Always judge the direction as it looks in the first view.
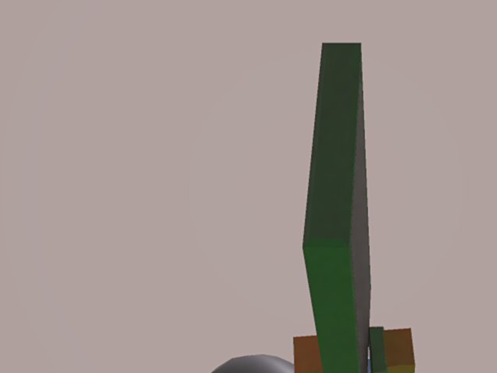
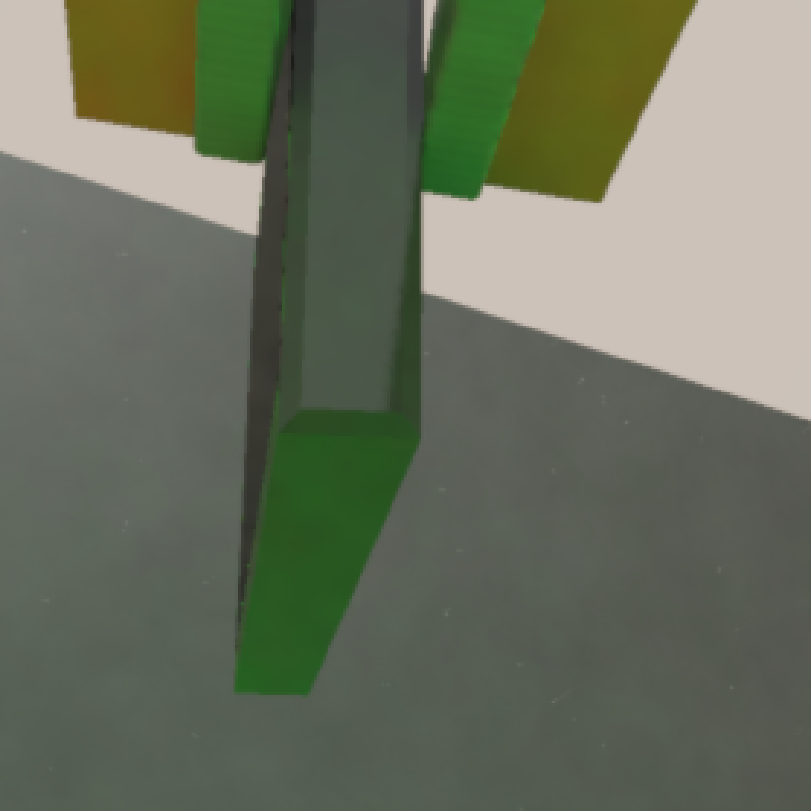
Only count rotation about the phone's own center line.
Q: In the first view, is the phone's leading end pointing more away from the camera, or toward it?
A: toward
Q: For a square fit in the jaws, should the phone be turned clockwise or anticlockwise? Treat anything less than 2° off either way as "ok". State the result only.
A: anticlockwise
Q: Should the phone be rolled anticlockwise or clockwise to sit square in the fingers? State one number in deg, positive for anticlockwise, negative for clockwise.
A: 7
